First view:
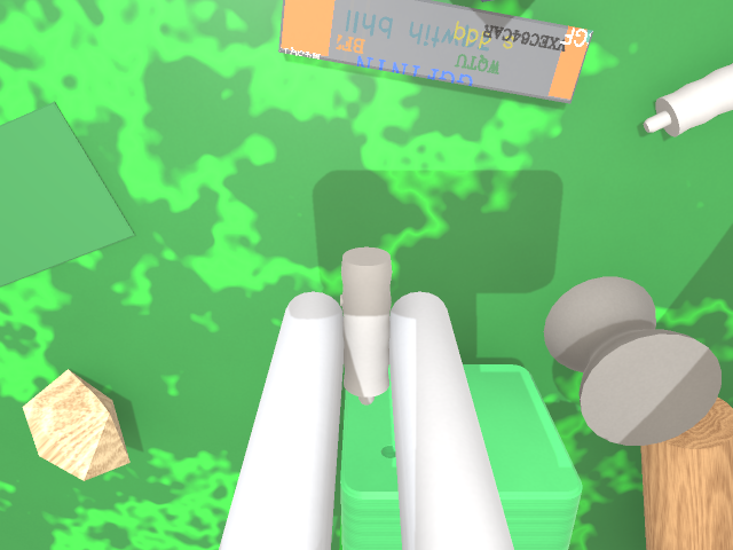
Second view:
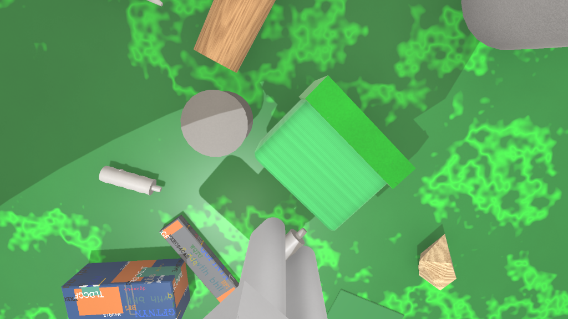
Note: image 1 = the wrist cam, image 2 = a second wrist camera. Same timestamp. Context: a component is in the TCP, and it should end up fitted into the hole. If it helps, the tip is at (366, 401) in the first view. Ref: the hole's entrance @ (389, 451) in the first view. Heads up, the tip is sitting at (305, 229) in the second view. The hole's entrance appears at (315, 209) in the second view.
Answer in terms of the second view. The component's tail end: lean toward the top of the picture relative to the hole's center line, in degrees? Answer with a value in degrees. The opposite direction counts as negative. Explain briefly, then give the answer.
Tip at (305, 229)
10 mm back along its center line: (290, 243)
If it were straight, that would be at (290, 243)
The difference has a component of 0.0 px toward the bottom of the picture
At about 2.03 px/mm, that's 0.0 / 2.03 = 0.0 mm
Its tail end leans asin(0.0 / 10) = 0° that way
Final answer: 0
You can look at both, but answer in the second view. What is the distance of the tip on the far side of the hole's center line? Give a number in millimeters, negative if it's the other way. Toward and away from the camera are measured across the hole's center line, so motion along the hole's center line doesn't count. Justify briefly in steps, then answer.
The second view: tip at (305, 229), hole at (315, 209)
The first view: tip at (366, 401), hole at (389, 451)
Let g be the gap along the axis, d the offset away from the second view's camera, and s the offset downward in the second view
s ≈ 4.0 mm
In the second view it looks 10.8 mm out along the axis: 0.98 g - 0.18 d = 10.8
In the first view it looks 10.3 mm out along the axis: 0.73 g + 0.63 d - 0.27 s = 10.3
Solving: g = 11.8 mm, d = 4.4 mm
Final answer: +4.4
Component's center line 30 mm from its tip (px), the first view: (366, 278)
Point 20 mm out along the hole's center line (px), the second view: (285, 236)
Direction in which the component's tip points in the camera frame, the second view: [0.71, -0.69, -0.15]
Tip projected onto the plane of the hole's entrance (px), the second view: (322, 214)
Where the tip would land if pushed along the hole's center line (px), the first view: (366, 442)
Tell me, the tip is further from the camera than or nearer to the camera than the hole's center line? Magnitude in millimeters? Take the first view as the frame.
Further, 2.8 mm
